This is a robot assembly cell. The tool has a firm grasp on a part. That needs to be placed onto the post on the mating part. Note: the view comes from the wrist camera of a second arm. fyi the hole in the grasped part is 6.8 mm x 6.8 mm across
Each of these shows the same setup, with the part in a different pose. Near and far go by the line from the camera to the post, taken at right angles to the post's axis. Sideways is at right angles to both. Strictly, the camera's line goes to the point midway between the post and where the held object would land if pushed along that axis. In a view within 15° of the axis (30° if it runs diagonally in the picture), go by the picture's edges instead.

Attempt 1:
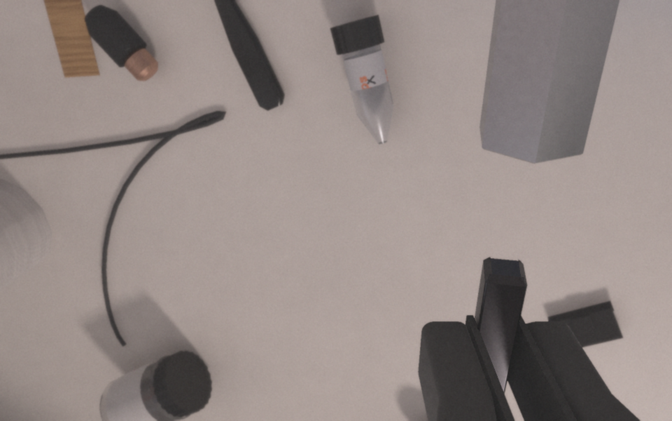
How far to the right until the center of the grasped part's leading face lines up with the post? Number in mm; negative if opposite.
0

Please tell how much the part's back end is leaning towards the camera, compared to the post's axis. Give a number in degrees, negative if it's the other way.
0

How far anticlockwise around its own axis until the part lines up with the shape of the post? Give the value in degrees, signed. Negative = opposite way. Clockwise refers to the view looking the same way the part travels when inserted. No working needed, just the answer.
0

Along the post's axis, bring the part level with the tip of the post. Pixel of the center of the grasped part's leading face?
(505, 267)

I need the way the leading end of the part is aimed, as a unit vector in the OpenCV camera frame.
[0.02, 0.86, 0.51]

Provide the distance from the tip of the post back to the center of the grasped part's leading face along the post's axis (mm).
21

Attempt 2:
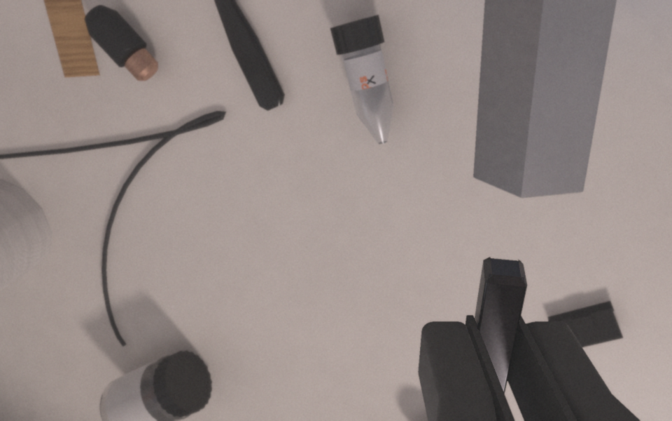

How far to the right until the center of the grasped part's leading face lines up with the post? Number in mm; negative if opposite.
-1

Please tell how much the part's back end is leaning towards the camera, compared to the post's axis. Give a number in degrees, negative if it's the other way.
-1

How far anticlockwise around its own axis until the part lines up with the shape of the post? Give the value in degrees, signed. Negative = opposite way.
15

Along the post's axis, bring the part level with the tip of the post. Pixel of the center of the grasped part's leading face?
(506, 299)

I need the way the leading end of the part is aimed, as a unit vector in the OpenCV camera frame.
[0.06, 0.88, 0.48]

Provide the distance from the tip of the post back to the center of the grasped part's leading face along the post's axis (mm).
20

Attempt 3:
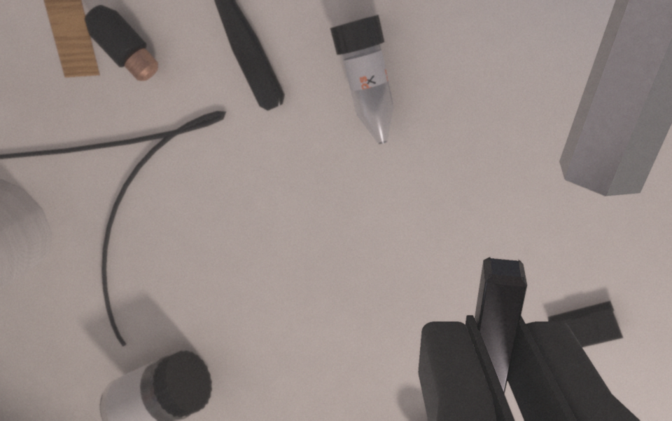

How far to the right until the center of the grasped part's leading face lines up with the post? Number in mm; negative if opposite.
-11

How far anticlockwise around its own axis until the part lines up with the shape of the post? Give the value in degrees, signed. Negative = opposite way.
2

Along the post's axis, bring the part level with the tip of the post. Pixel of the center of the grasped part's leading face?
(590, 206)

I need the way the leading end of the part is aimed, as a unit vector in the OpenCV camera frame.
[-0.09, 0.84, 0.53]

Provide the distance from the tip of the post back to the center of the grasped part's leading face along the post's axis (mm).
6

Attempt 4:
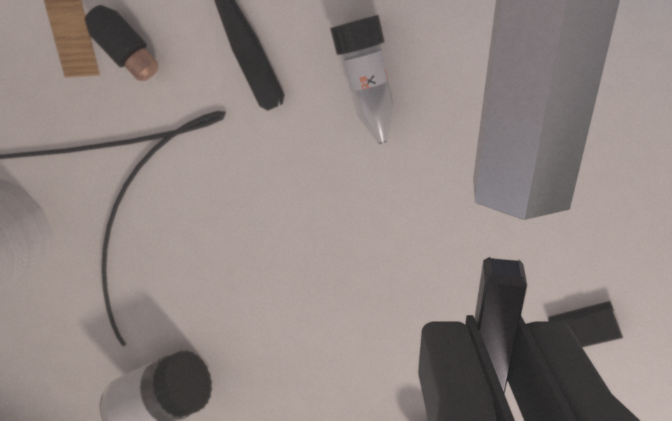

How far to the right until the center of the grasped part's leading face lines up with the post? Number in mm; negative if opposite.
0

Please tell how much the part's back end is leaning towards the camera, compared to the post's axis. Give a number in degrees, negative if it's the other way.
0

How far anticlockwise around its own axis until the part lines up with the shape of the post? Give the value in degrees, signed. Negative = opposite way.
0

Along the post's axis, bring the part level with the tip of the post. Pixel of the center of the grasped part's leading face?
(505, 267)

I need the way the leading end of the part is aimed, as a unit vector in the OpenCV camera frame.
[0.02, 0.86, 0.51]

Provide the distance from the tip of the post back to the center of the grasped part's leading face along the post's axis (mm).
13

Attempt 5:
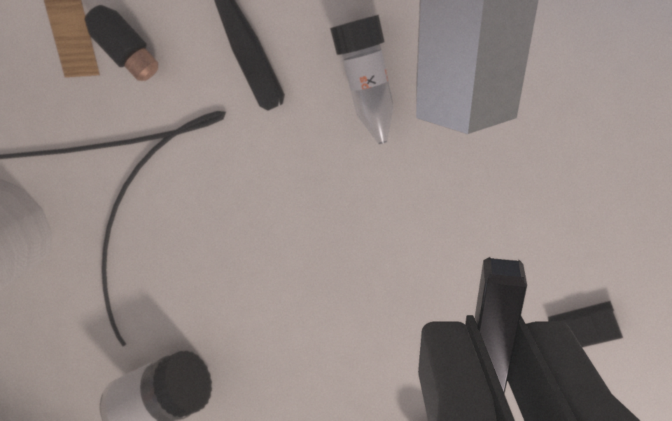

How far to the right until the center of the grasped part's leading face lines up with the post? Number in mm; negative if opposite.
9

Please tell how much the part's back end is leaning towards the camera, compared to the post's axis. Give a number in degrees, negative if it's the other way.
11

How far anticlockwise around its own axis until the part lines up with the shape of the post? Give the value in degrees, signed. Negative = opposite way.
-4

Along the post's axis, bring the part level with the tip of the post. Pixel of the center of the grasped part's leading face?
(446, 263)

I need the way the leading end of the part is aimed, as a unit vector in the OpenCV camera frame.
[0.07, 0.74, 0.67]

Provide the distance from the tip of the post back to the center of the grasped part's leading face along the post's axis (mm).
26

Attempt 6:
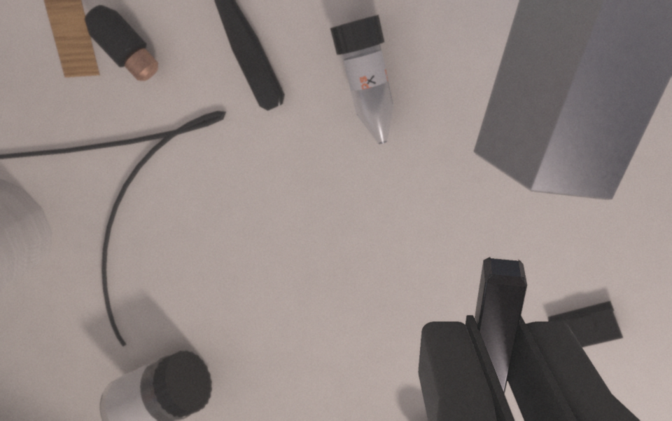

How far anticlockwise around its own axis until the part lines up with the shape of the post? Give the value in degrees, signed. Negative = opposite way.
19

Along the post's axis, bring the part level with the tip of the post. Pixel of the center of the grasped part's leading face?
(503, 372)

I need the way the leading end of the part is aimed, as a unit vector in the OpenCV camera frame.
[-0.13, 0.83, 0.54]

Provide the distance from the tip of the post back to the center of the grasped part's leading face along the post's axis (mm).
29

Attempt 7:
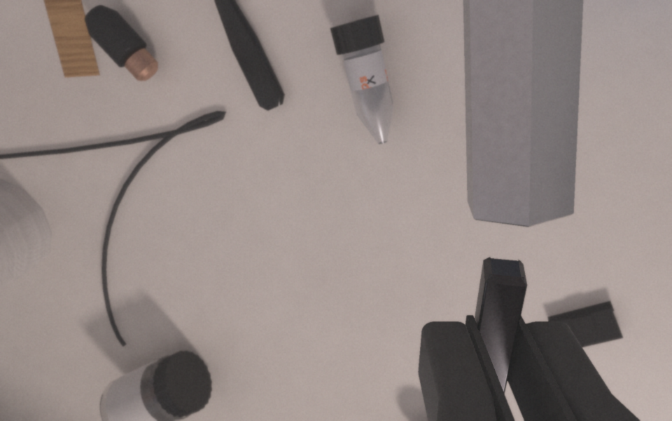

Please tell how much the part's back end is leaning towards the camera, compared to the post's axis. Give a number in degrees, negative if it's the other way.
-10

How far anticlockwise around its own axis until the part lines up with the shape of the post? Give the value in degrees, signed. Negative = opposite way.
-4

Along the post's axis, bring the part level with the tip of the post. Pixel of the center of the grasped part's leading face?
(503, 284)

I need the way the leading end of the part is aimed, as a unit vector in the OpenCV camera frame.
[0.10, 0.94, 0.32]

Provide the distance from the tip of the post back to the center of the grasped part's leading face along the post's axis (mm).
13
